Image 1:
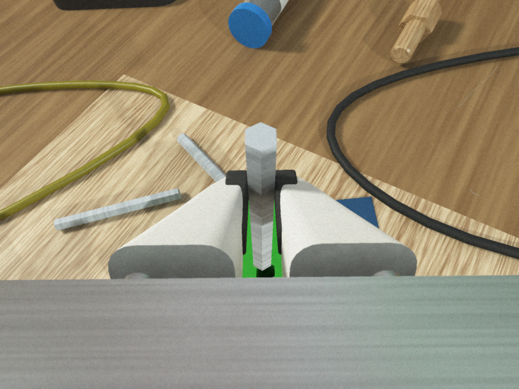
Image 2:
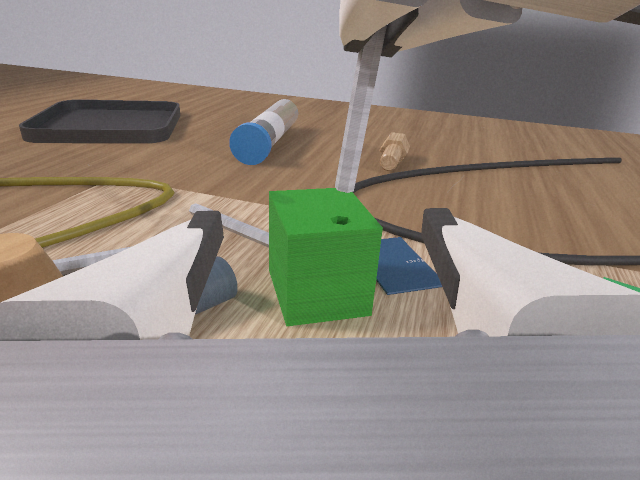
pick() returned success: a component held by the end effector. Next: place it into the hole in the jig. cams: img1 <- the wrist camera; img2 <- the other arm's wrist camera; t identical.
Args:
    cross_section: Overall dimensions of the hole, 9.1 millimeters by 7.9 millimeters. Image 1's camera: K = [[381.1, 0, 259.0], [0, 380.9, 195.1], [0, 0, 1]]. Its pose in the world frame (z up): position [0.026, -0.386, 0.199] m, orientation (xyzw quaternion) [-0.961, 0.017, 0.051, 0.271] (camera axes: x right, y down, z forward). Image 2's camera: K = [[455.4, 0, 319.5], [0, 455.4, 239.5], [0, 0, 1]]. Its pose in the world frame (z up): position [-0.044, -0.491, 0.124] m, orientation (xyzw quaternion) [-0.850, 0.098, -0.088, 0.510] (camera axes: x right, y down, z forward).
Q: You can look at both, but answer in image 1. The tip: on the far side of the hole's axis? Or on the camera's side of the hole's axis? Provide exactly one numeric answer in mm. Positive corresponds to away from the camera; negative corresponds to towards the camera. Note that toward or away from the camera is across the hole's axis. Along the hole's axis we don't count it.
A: -1.0

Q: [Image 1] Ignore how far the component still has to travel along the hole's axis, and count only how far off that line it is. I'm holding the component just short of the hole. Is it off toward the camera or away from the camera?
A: It's off toward the camera.

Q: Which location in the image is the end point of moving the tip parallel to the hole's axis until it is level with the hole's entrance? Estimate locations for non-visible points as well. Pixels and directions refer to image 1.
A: [265, 273]

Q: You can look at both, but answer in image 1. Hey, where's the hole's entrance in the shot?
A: [265, 271]

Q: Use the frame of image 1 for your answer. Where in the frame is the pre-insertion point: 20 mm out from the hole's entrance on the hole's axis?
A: [260, 252]

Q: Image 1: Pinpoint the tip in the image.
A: [262, 261]

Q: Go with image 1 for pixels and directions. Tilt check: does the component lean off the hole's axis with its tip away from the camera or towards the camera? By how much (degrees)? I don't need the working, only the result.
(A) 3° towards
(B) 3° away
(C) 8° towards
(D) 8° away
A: B

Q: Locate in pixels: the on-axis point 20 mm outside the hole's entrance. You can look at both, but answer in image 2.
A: [344, 174]

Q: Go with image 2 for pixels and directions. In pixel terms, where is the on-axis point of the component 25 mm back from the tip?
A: [355, 127]

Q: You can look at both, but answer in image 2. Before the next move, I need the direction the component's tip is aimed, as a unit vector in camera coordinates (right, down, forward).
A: [-0.15, 0.87, 0.46]

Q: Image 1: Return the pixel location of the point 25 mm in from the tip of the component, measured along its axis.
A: [261, 235]

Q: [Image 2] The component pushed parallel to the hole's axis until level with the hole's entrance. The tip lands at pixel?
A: [341, 221]

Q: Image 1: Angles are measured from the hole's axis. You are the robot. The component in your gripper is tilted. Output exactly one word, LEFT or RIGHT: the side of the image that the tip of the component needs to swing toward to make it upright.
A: RIGHT

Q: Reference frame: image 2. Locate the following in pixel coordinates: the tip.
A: [344, 189]

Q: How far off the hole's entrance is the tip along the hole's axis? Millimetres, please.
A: 14.2 mm

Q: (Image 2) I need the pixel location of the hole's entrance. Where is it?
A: [340, 220]
